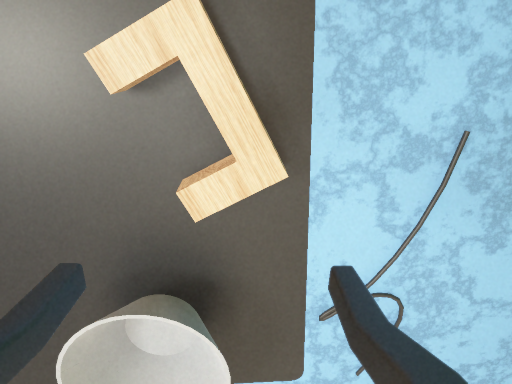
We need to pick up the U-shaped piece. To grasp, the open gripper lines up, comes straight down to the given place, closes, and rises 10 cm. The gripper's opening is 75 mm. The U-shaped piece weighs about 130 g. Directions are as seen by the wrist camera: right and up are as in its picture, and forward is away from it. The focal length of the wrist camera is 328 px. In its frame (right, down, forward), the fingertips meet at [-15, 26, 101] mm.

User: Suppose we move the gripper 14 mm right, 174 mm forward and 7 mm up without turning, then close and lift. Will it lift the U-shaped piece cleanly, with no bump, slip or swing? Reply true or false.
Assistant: false

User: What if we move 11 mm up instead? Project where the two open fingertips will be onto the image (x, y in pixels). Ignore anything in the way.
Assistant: [84, 242] and [329, 245]

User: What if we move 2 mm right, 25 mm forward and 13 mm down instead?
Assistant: [124, 295] and [320, 296]

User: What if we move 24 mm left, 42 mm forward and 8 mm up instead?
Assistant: [78, 232] and [252, 234]

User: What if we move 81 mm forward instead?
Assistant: [161, 238] and [296, 240]
